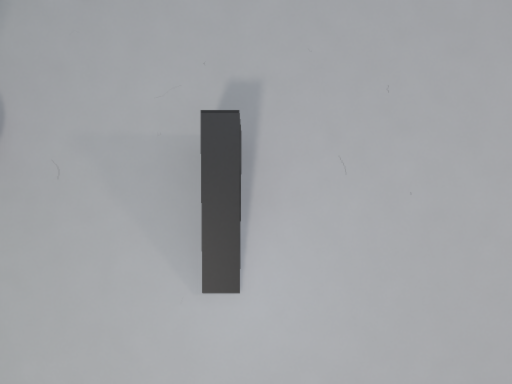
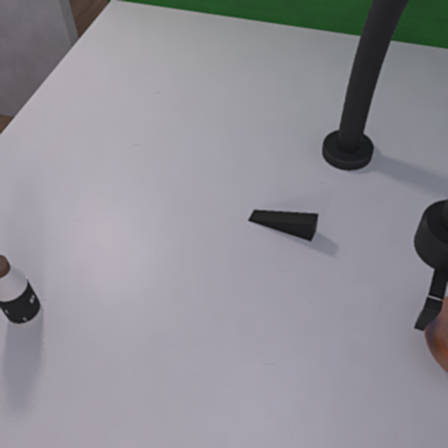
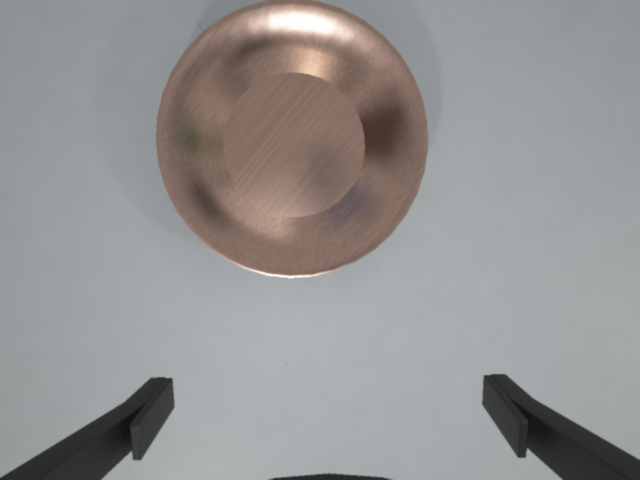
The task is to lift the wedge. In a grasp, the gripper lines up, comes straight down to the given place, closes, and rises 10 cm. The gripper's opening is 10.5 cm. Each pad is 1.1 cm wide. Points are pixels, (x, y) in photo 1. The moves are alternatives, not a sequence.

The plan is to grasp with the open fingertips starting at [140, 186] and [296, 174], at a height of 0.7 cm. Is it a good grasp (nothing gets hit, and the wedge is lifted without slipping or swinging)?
Yes

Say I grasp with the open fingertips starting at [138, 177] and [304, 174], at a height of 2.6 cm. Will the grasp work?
Yes.

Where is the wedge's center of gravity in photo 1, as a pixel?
[221, 182]

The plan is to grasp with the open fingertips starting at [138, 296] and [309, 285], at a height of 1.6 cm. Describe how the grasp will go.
The fingers miss it, and close on air.

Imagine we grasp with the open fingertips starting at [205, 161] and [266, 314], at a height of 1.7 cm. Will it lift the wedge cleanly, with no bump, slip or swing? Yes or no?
No

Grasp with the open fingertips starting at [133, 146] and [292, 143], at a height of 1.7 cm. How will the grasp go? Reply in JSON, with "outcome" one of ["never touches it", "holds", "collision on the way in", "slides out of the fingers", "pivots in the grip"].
{"outcome": "holds"}

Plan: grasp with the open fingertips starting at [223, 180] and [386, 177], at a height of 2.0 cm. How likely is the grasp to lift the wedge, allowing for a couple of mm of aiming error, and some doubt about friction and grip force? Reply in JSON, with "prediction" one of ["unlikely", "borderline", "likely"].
{"prediction": "unlikely"}

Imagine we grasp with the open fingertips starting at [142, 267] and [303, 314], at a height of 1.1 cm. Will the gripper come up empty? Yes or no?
Yes

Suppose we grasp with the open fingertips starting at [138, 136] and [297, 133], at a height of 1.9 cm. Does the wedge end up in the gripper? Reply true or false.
true

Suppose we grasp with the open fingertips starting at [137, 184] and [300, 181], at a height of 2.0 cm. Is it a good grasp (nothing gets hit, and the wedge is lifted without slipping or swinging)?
Yes
